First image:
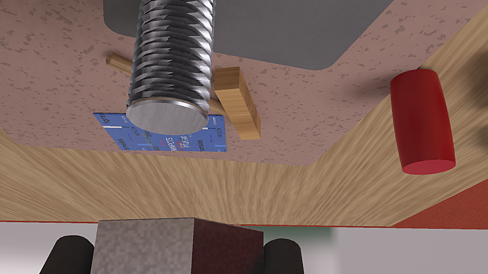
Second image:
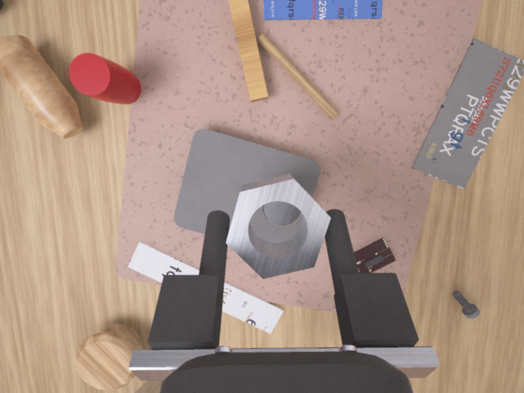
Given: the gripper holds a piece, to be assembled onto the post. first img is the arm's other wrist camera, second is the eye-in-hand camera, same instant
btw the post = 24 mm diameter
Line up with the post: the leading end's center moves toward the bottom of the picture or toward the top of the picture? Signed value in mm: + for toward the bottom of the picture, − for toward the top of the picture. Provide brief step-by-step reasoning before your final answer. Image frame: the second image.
Leading end at [275, 218], post at [282, 207]
Gap along the axis ≈ 31.0 mm
Pushed straight on, it lands at [273, 204]
Its miss has a component of 2.6 px toward the top of the picture
Scale that way ≈ 1.71 px/mm
Offset = 2.6 / 1.71 = 1.5 mm
=> +1.5
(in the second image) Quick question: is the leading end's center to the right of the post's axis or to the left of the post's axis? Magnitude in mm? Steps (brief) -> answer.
Leading end at [275, 218], post at [282, 207]
Gap along the axis ≈ 31.0 mm
Pushed straight on, it lands at [273, 204]
Its miss has a component of 9.2 px left
Scale that way ≈ 1.75 px/mm
Offset = 9.2 / 1.75 = 5.3 mm
=> left, 5.3 mm
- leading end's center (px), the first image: [178, 232]
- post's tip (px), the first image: [167, 120]
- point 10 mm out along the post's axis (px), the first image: [164, 153]
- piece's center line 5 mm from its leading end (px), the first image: [177, 252]
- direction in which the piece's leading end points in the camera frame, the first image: [0.01, -0.92, 0.38]
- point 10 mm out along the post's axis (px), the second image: [283, 211]
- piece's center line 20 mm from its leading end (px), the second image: [277, 230]
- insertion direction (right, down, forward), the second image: [0.00, -0.18, 0.98]
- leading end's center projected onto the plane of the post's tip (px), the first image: [186, 123]
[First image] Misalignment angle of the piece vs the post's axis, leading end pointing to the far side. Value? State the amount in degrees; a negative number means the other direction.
0
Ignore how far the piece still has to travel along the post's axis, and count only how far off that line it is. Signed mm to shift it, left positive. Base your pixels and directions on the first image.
5.5 mm
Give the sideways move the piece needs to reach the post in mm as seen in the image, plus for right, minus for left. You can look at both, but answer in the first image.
-5.5 mm
